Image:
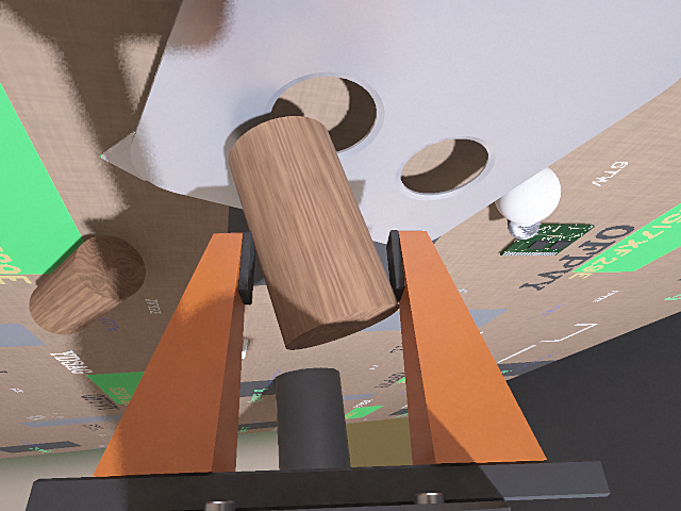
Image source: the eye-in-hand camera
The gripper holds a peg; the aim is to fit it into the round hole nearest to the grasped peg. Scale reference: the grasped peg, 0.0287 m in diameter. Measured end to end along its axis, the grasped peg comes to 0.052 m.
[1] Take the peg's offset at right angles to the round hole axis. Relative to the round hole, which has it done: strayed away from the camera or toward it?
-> away
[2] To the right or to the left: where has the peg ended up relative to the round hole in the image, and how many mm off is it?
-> To the left, 12.8 mm
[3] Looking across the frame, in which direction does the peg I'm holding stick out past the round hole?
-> To the left.
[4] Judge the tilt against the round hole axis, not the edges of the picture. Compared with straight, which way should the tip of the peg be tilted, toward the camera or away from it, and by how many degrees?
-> Away from the camera, 7°
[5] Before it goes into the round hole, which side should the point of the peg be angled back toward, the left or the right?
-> It should be angled back toward the right.
